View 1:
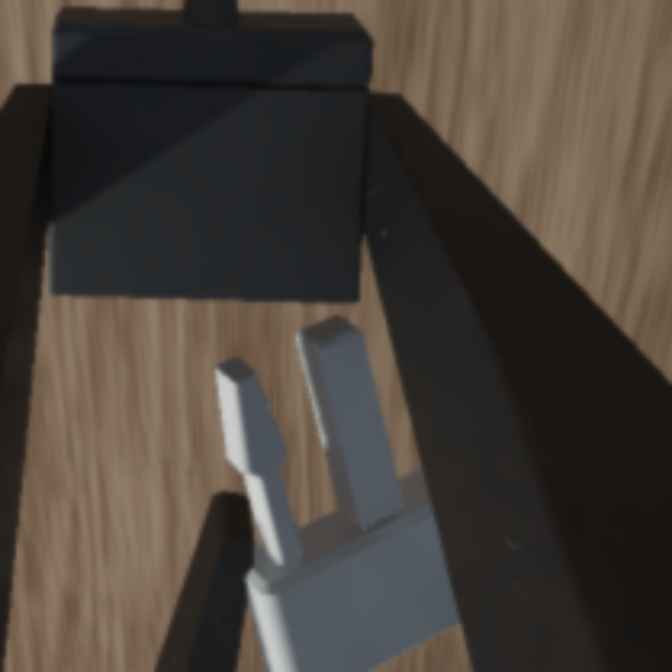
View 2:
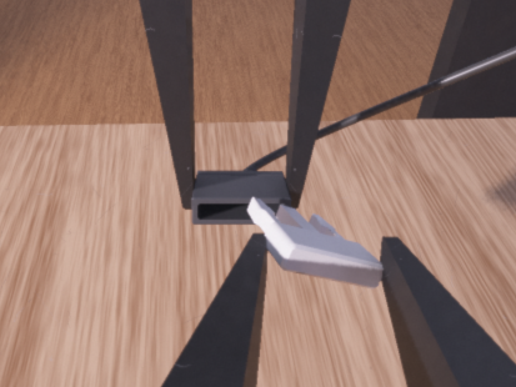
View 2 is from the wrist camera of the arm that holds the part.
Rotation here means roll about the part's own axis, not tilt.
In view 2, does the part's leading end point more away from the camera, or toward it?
Away
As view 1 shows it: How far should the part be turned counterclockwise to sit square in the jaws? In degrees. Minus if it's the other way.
-22.8
